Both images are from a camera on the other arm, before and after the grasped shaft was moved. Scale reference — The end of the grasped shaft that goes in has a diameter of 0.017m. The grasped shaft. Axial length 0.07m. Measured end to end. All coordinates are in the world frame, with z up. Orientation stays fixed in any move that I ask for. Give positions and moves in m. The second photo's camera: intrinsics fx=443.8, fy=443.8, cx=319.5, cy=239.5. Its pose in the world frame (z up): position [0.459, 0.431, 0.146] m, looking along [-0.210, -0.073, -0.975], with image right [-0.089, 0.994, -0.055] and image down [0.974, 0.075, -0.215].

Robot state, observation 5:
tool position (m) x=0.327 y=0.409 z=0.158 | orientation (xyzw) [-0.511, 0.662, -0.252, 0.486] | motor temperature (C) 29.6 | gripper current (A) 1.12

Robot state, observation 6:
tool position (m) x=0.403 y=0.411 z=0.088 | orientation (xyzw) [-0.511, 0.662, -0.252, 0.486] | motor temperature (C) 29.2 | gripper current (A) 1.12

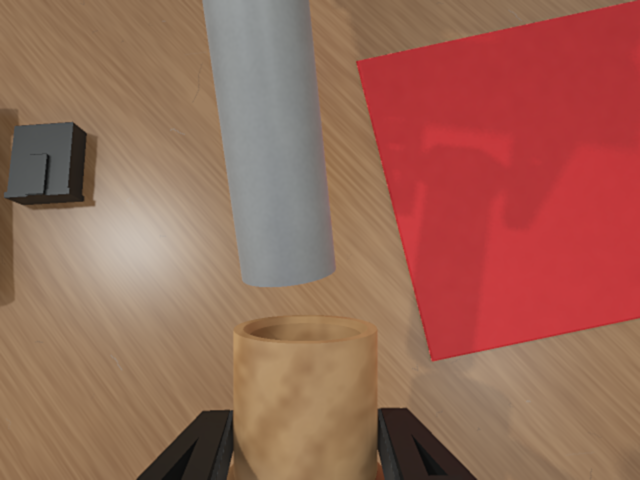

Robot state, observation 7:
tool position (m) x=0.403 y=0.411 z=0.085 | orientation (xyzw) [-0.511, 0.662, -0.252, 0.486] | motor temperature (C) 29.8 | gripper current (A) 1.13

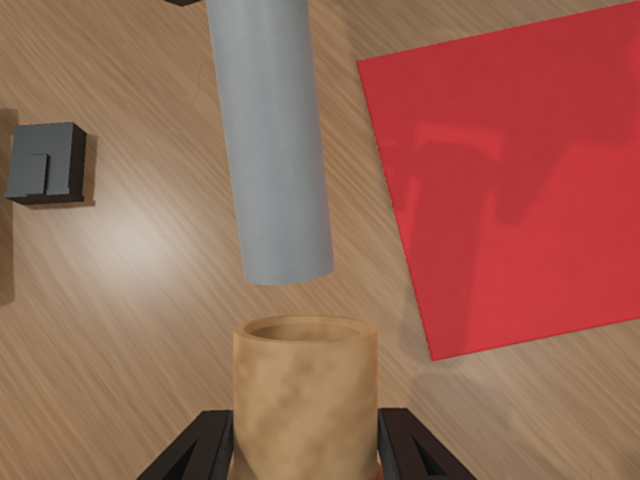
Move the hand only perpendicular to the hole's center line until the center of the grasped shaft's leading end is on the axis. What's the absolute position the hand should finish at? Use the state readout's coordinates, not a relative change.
x=0.405 y=0.415 z=0.093
